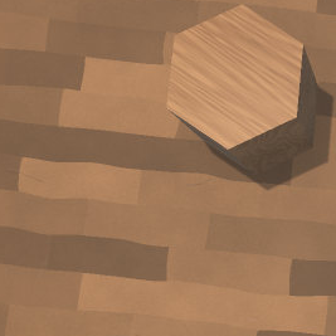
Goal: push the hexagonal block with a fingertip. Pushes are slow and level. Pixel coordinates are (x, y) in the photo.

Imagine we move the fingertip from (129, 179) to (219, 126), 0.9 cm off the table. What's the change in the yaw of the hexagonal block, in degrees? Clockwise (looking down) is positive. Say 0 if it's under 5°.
0
